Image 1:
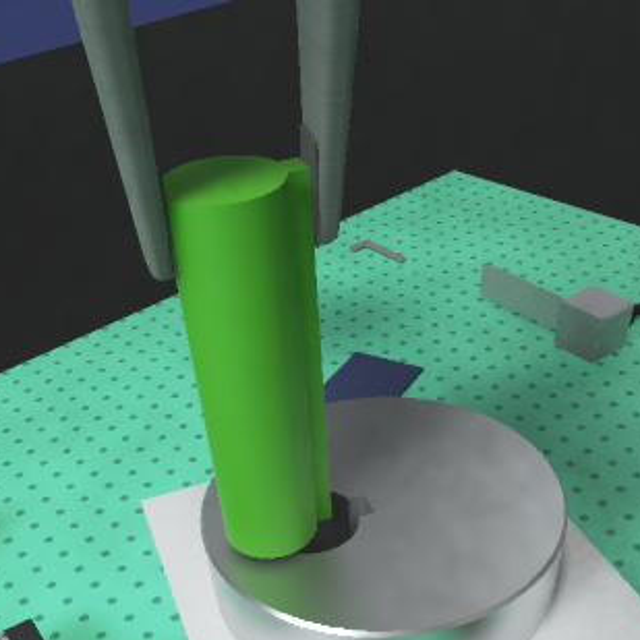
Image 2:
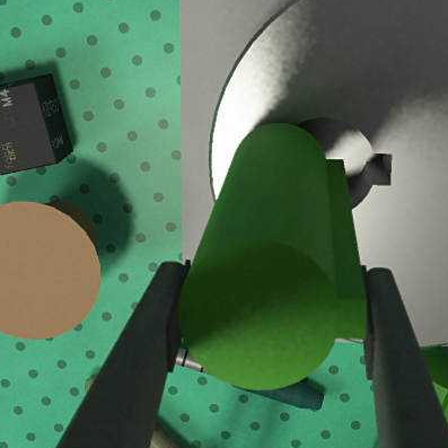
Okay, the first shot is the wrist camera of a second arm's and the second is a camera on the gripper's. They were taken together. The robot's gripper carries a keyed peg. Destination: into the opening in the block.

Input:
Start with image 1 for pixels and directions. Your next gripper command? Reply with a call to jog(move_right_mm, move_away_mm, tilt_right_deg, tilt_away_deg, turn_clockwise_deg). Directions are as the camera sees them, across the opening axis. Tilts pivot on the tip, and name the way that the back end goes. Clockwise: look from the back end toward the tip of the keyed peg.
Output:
jog(13.2, 3.7, 0, 0, 0)
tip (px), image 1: (271, 526)
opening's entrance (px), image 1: (311, 520)
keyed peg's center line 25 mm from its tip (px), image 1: (262, 464)
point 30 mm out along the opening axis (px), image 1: (304, 445)
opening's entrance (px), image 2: (323, 168)
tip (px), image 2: (279, 170)
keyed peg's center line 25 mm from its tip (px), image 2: (276, 192)
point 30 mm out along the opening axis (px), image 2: (325, 195)
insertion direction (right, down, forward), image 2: [0.06, -0.21, 0.98]
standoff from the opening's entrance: 2.5 mm
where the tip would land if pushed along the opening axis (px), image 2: (279, 167)
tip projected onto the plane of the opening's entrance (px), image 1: (272, 532)
